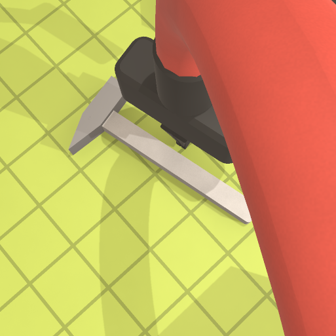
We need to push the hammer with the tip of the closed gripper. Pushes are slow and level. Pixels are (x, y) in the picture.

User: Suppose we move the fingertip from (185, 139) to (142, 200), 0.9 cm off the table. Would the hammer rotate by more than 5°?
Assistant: Yes.
